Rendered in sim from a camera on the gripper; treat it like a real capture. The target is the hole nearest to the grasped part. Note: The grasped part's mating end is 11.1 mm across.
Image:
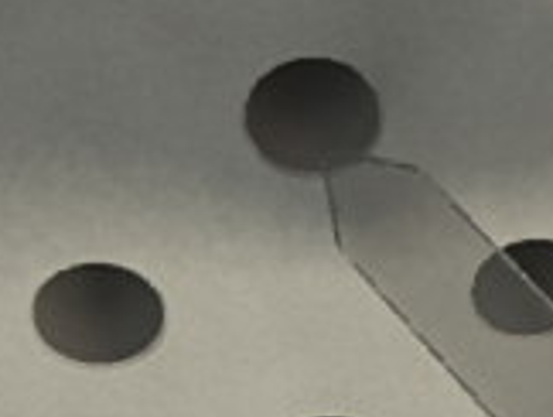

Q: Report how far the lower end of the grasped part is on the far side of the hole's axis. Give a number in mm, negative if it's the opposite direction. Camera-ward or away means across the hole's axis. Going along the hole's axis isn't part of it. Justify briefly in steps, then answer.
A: Tip at (334, 160), hole at (313, 119)
Gap along the axis ≈ 2.1 mm
Pushed straight in, it lands at (331, 148)
Its miss has a component of 31.8 px further from the camera
Scale that way ≈ 8.98 px/mm
Offset = 31.8 / 8.98 = 3.5 mm
Answer: 3.5
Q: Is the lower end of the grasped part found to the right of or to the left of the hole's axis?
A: right
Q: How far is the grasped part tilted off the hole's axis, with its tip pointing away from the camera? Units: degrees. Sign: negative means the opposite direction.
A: -3
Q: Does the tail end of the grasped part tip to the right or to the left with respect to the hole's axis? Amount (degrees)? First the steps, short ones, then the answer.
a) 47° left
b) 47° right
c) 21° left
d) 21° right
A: Tip at (334, 160)
30 mm back along its center line: (498, 335)
If it were straight, that would be at (379, 360)
The difference has a component of 122.7 px to the right
At about 11.29 px/mm, that's 122.7 / 11.29 = 10.9 mm
Its tail end leans asin(10.9 / 30) = 21° that way, so its tip points to the left
Answer: d
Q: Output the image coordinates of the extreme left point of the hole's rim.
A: (247, 130)
